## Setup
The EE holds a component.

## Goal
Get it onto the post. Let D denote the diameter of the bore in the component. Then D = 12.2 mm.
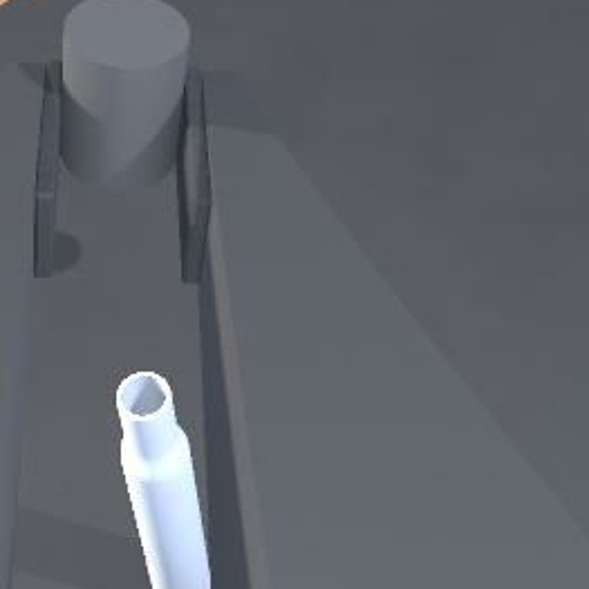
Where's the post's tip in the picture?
(143, 395)
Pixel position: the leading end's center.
(118, 152)
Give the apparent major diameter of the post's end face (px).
55
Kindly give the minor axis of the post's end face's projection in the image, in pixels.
49
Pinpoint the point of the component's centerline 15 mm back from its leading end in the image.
(123, 70)
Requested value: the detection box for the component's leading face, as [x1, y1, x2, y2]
[60, 114, 175, 192]
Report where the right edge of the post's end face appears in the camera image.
(170, 390)
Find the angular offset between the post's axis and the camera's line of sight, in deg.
32
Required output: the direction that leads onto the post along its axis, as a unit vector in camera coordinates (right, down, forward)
[0.12, 0.73, 0.67]
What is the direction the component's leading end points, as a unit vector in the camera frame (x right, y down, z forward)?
[-0.06, 0.79, 0.61]
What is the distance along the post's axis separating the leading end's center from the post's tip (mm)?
87.9
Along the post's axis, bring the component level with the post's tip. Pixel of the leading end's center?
(173, 457)
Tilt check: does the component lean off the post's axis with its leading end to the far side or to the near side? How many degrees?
3° to the near side
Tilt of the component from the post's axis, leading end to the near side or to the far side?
near side
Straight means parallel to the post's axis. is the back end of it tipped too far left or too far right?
right
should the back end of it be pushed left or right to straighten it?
left
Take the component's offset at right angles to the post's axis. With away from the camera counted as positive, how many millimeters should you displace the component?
14.7 mm
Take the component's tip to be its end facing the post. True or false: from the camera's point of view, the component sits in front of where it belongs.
True
